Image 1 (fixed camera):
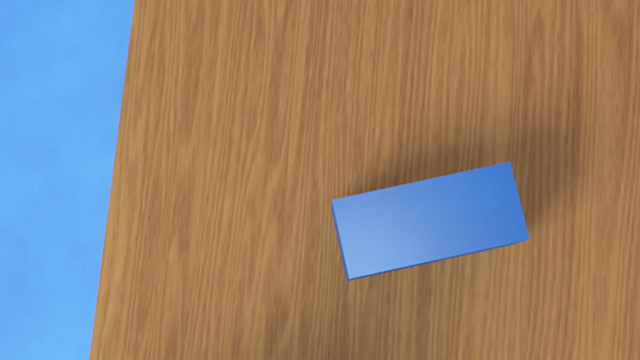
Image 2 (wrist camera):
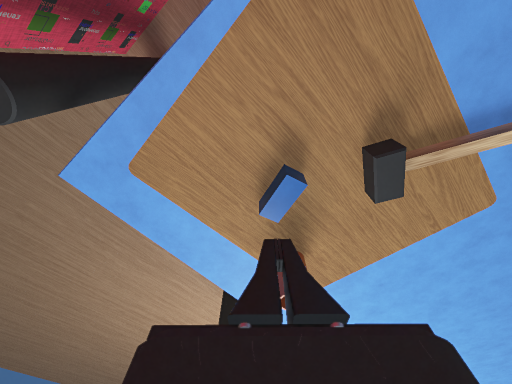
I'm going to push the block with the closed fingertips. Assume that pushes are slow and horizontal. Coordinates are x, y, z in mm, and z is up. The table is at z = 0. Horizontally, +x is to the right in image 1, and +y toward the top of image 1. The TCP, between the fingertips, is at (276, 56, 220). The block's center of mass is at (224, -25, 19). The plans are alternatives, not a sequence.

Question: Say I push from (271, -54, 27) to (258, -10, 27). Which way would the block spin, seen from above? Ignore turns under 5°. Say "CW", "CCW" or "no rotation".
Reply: CCW

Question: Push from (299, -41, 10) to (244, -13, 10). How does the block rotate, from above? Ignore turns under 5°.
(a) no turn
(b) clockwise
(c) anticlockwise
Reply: c

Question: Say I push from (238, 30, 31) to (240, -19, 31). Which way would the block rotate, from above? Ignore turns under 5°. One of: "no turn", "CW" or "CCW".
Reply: CW

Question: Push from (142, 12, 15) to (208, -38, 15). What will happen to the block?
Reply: It slides, and turns counterclockwise by about 40° (seen from above).

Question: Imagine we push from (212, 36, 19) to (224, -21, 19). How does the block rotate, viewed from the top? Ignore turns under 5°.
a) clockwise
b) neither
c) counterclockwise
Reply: b

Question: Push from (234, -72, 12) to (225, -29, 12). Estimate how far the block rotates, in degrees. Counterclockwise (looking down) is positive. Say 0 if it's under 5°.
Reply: 0

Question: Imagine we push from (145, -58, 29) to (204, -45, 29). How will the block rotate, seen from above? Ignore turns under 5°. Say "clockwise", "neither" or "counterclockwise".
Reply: counterclockwise

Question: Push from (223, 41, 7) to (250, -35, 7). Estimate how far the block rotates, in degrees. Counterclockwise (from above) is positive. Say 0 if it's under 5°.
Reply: -52

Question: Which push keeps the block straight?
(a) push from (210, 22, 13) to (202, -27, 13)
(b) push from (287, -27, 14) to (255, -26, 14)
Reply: (b)
